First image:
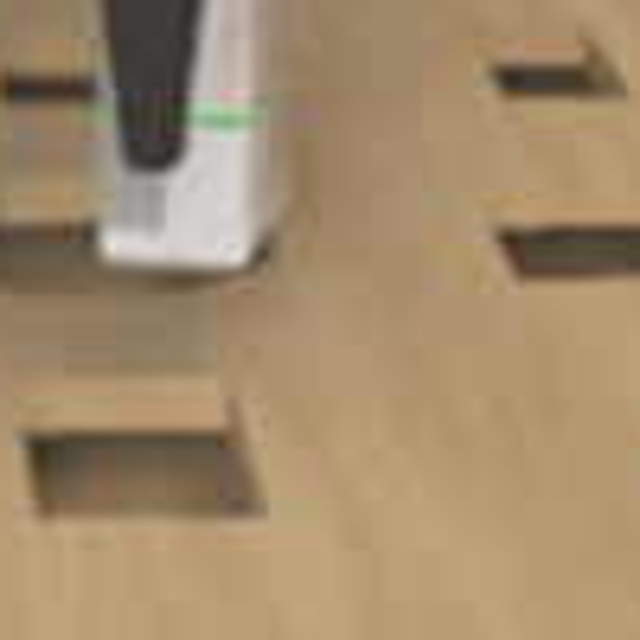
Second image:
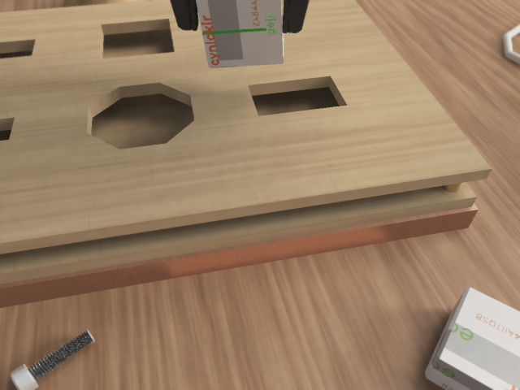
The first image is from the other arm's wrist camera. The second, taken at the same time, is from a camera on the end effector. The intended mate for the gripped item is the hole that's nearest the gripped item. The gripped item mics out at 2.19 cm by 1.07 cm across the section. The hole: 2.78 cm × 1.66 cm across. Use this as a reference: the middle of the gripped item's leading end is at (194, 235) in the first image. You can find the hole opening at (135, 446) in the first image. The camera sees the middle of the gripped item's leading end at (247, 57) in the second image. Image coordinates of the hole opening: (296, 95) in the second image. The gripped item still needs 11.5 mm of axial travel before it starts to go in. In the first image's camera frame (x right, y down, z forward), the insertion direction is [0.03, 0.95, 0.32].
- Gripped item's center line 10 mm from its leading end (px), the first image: (197, 106)
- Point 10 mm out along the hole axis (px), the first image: (137, 319)
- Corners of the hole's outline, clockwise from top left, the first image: (12, 380), (228, 378), (270, 518), (35, 520)
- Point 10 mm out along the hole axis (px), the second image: (298, 66)
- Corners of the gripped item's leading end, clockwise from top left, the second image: (214, 51), (281, 47), (281, 64), (211, 68)
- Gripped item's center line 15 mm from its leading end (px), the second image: (241, 8)
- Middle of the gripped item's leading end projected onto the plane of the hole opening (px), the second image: (247, 90)
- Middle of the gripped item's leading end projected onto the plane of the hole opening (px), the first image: (191, 375)
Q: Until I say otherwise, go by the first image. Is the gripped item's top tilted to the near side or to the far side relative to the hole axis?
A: Far side
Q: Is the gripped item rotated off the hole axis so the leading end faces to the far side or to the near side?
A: Near side
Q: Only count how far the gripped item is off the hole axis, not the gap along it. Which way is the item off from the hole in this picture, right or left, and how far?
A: Right, 4 mm
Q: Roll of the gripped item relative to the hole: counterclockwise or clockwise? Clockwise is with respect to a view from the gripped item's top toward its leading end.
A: Clockwise
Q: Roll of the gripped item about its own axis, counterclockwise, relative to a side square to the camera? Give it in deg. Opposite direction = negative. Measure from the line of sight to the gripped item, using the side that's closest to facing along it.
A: -8
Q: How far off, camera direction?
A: 15 mm too far from the camera.
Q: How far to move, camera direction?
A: 15 mm toward the camera.
